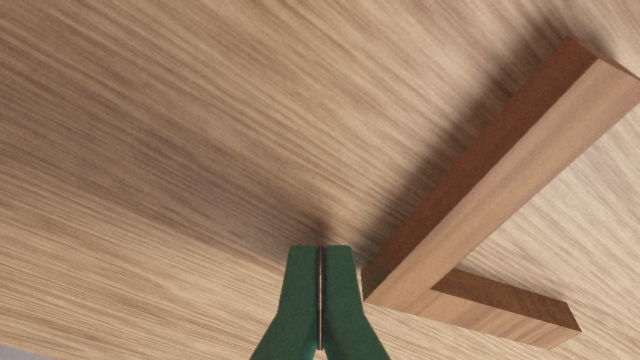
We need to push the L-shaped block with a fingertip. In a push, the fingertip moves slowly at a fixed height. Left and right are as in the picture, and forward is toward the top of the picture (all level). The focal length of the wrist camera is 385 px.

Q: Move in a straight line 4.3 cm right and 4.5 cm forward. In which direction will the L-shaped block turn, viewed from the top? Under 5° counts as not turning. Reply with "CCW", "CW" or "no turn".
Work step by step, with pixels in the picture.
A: The push goes from [320, 268] to [501, 156].
In the picture, it goes mostly right.
The center of mass is at [477, 255].
The push's line passes above the center of mass.
Pushing right, above the center of mass, turns it clockwise.
Answer: CW

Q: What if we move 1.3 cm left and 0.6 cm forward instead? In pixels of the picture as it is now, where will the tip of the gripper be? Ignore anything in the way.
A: [279, 255]

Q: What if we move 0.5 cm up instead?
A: [320, 282]
